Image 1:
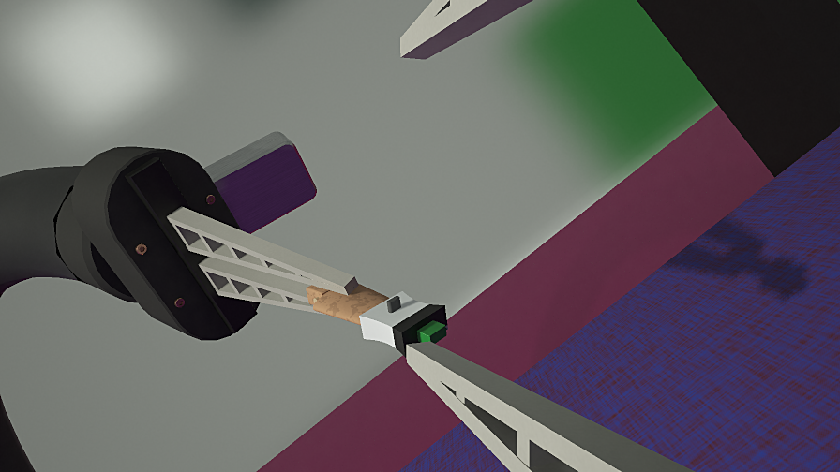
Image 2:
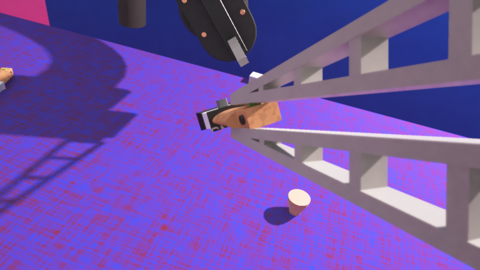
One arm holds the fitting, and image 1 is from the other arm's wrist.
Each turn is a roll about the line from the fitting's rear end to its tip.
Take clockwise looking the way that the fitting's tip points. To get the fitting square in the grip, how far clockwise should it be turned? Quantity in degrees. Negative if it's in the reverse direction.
+16
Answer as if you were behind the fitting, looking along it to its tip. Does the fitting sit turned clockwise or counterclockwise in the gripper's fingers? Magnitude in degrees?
16° counterclockwise
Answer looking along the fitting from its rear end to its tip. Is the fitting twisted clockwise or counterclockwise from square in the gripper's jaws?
Counterclockwise
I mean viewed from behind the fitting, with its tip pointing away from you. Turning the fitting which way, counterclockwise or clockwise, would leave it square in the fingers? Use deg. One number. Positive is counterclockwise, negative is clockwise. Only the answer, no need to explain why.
-16
